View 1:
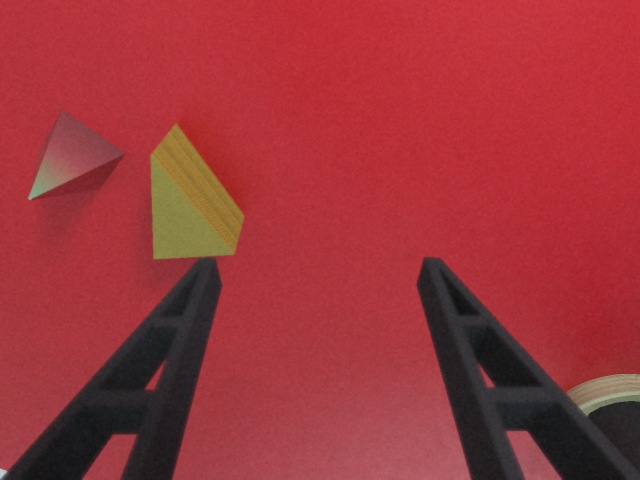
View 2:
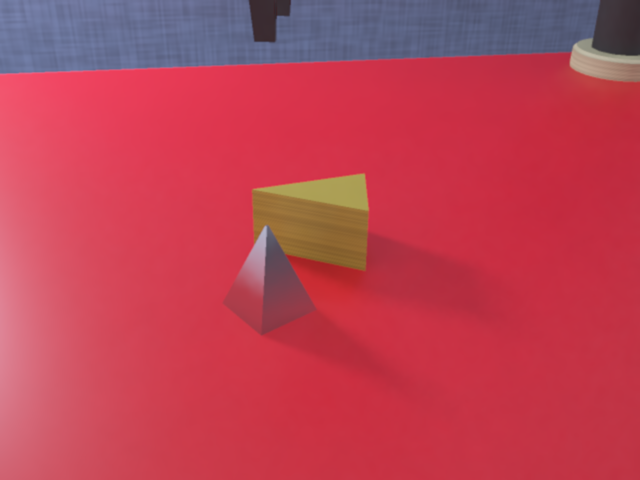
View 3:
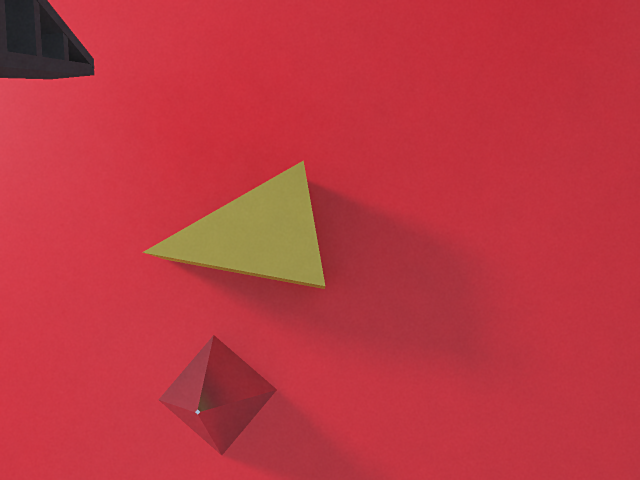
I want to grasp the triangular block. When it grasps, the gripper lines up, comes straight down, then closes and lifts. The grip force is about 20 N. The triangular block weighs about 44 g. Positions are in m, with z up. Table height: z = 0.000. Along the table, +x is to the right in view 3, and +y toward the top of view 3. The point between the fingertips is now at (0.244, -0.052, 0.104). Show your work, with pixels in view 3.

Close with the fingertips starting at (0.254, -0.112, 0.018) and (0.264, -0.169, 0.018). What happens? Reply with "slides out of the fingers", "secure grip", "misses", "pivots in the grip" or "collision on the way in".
Open fingertips: (170, 223) and (194, 377)
Their height above the table: 0.018 m
Way in: a finger hits the solid steel pyramid at (201, 393).
Answer: collision on the way in
